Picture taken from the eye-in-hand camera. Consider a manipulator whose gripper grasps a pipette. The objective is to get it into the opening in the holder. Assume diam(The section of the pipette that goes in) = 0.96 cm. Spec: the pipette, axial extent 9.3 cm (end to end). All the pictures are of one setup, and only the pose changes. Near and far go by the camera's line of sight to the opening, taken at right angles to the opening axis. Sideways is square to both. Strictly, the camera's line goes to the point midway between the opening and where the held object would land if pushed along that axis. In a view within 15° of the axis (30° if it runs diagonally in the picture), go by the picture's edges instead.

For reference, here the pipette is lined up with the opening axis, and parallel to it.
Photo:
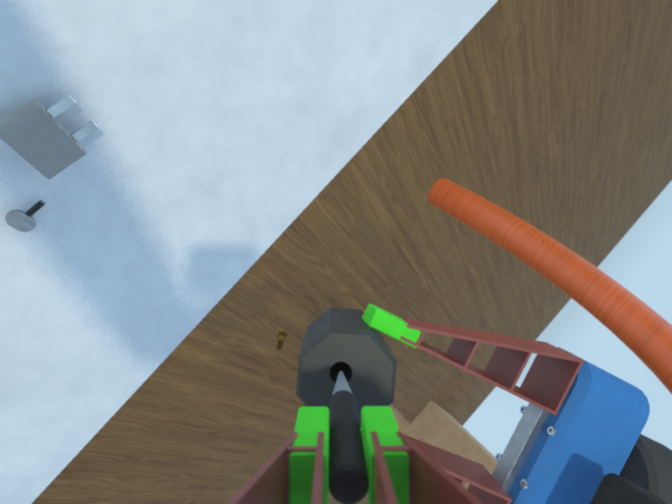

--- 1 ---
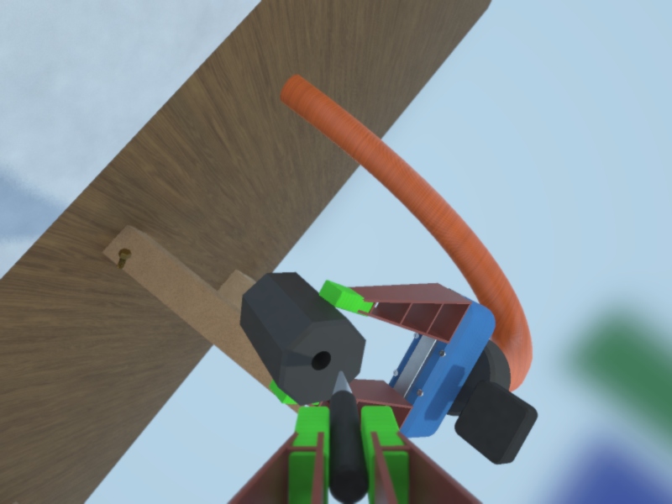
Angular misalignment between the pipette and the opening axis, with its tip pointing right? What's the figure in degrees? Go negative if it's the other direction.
11
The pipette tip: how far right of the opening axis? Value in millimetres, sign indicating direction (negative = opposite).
3.4
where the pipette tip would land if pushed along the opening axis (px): [329, 359]
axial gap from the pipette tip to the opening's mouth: 11.8 mm

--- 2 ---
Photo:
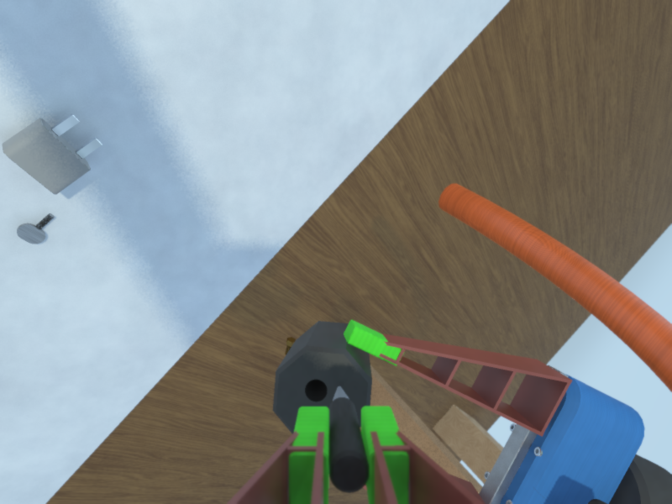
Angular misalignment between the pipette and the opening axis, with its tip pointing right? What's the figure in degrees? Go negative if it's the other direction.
-3
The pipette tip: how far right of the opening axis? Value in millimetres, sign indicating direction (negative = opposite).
10.7
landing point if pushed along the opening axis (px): [339, 386]
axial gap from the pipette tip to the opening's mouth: 2.0 mm

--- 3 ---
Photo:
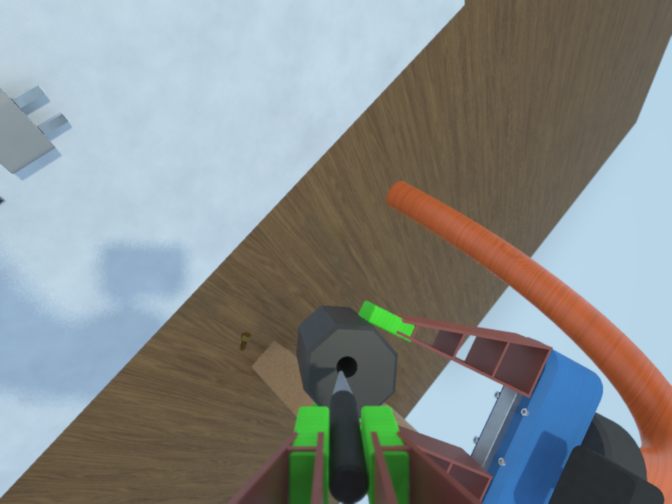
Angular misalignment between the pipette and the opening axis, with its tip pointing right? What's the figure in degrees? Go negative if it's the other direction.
7
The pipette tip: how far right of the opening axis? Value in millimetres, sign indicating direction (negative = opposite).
-4.0
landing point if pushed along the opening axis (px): [338, 367]
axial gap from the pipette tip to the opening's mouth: 8.9 mm

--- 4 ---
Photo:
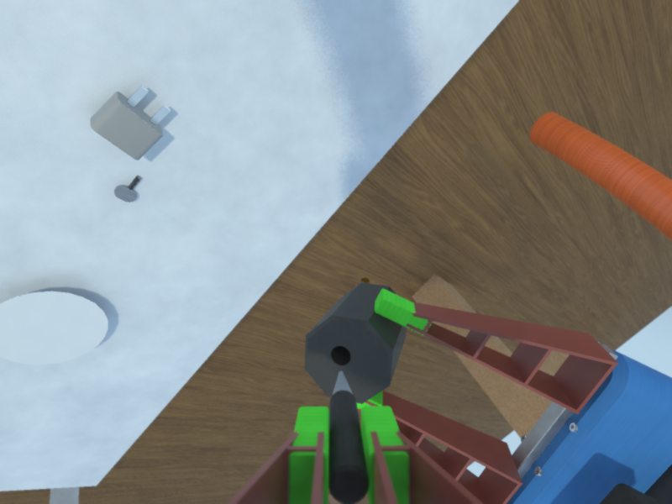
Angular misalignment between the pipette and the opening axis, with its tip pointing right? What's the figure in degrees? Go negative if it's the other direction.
-10
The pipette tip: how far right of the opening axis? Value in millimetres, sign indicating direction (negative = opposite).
4.5
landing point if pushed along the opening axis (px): [350, 356]
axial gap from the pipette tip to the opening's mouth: 19.0 mm

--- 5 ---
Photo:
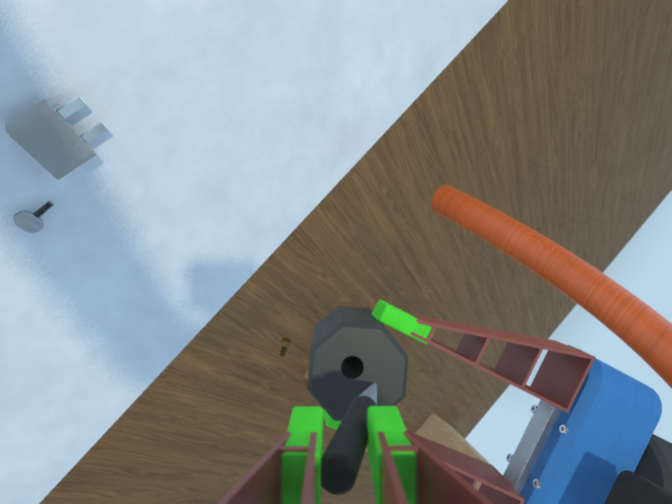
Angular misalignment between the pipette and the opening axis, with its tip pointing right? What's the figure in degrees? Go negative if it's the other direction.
11
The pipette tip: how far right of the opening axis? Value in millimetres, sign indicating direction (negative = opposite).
8.1
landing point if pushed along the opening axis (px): [374, 384]
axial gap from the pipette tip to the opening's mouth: 0.4 mm

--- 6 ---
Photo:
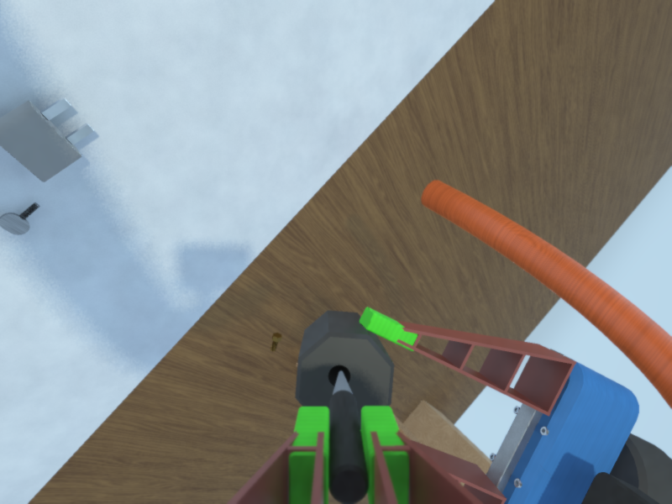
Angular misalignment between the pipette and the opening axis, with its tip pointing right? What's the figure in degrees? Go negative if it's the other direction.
1
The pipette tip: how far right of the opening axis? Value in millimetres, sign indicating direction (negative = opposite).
0.9
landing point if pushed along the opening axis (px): [340, 371]
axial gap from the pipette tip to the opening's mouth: 2.8 mm

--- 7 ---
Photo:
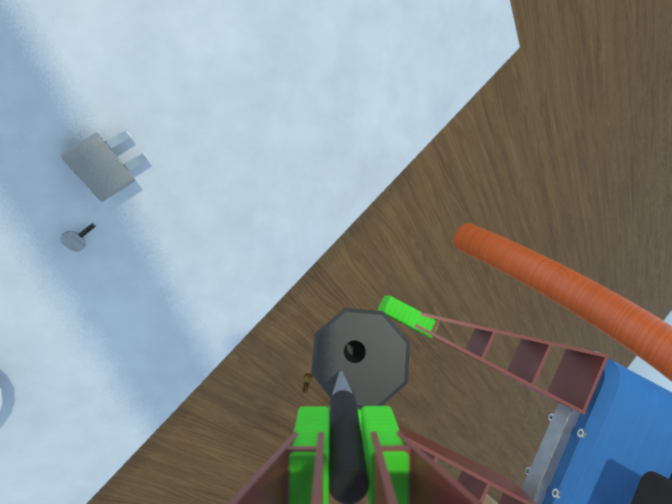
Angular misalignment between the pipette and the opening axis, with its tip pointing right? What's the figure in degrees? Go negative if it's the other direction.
-5
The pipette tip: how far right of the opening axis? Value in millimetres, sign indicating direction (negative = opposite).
-6.6
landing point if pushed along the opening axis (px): [341, 372]
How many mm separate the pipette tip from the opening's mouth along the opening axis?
Hard to tell from nearly end-on: roughly 0 to 17 mm. A look from the side would help.
